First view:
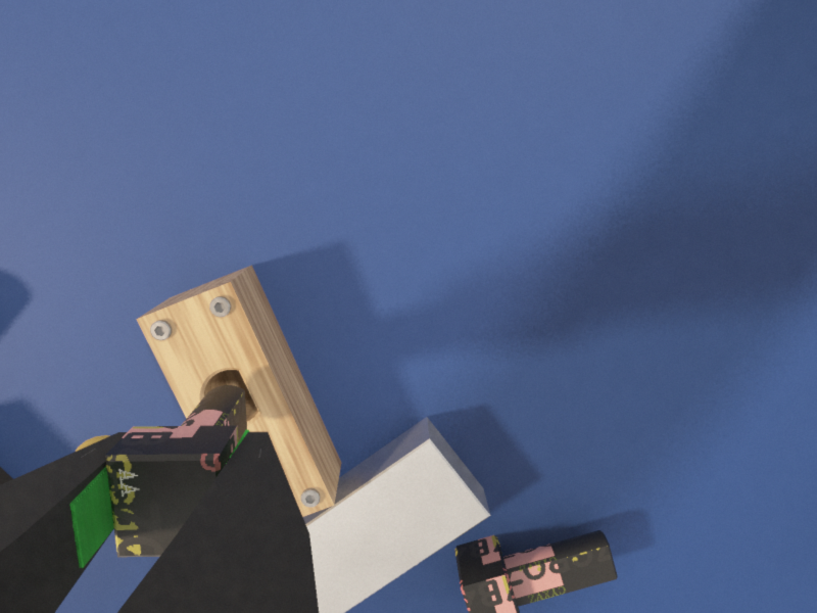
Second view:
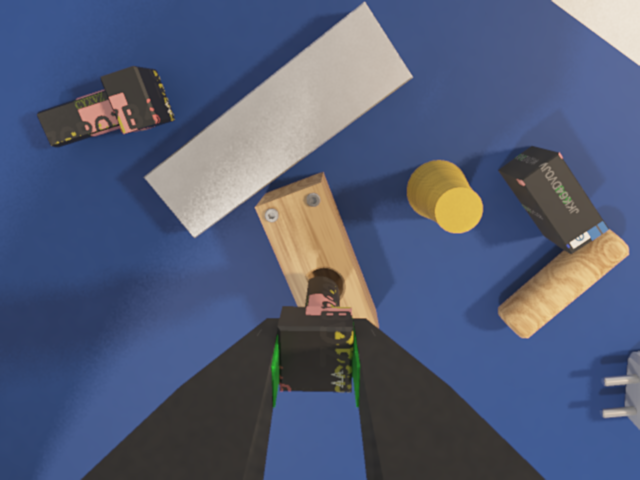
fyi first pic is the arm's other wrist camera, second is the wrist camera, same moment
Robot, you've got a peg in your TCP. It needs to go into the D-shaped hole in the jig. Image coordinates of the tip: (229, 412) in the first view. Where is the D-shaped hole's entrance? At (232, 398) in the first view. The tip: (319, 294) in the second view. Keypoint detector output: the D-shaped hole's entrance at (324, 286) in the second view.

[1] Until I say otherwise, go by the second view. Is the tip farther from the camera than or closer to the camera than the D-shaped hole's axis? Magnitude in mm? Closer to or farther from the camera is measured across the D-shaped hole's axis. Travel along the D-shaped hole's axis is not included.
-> 0.5 mm closer
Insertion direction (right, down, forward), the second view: [0.04, -0.29, 0.96]

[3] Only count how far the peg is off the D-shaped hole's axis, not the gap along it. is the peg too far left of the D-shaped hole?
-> yes

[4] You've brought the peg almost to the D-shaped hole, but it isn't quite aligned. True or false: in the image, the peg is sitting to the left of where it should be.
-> True

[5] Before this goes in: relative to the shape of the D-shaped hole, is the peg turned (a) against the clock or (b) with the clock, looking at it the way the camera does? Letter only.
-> b
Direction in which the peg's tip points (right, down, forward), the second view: [0.03, -0.29, 0.96]
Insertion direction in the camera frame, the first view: [-0.02, -0.23, 0.97]
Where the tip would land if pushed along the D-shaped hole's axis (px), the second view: (320, 285)
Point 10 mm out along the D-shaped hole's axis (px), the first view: (223, 411)
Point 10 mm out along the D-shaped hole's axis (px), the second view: (323, 296)
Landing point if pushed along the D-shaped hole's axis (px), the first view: (237, 400)
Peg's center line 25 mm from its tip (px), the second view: (318, 321)
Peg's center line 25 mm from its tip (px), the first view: (204, 450)
